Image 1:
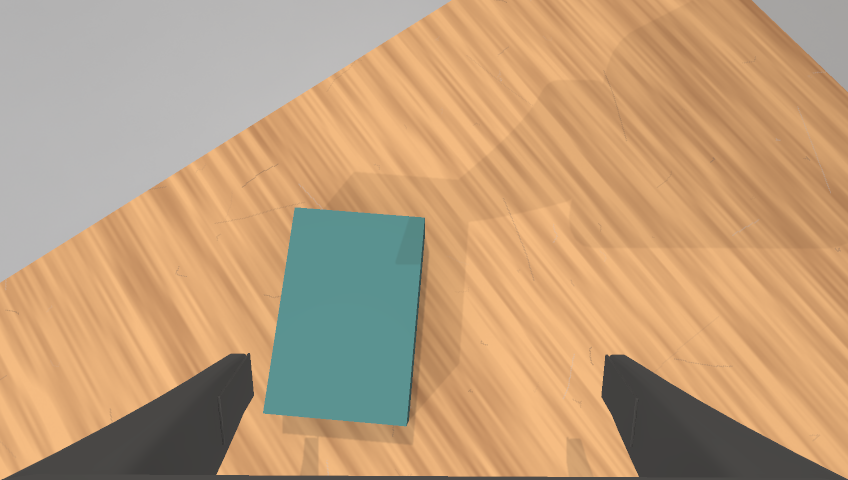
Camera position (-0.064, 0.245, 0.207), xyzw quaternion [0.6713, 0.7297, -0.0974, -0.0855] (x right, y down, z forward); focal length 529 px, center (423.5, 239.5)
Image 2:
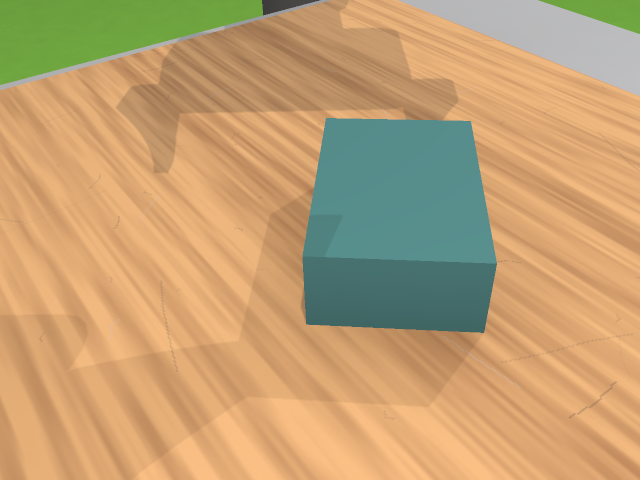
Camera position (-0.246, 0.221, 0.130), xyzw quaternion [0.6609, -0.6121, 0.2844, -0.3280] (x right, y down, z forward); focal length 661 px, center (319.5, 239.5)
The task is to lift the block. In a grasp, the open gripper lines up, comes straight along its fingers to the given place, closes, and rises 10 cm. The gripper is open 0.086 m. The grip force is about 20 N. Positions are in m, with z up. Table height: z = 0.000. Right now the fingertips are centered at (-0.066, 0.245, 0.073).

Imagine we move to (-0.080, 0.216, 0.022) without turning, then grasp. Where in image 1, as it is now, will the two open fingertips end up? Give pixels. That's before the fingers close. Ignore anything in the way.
(224, 325) and (472, 326)

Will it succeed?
Yes

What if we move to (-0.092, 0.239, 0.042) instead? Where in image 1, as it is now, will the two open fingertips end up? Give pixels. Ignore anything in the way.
(279, 287) and (552, 288)

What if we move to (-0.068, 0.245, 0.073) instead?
(254, 363) and (603, 364)

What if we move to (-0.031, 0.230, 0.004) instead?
(253, 474) and (496, 475)

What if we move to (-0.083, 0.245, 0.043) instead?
(292, 317) and (572, 317)

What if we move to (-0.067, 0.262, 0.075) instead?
(318, 375) and (675, 376)

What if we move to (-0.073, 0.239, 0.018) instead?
(288, 354) and (534, 355)

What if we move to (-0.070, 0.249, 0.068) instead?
(274, 359) and (611, 360)
